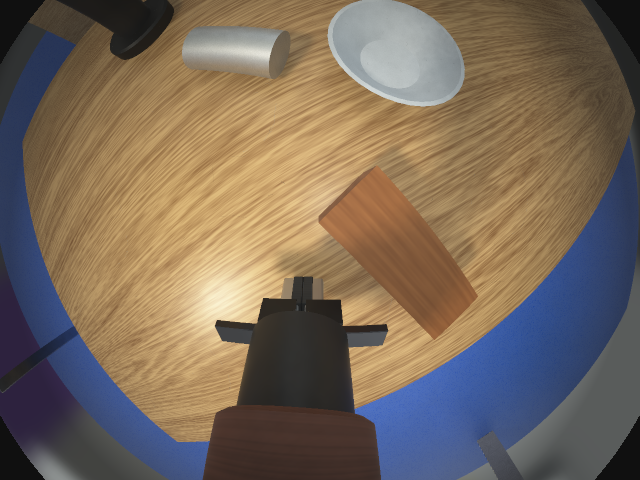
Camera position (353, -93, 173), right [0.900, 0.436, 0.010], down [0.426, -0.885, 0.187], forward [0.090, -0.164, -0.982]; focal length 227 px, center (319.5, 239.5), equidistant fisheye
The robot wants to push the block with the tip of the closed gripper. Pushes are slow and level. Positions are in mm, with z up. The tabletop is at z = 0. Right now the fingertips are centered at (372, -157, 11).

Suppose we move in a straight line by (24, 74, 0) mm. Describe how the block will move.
It slides, and turns clockwise by about 40° (seen from above).
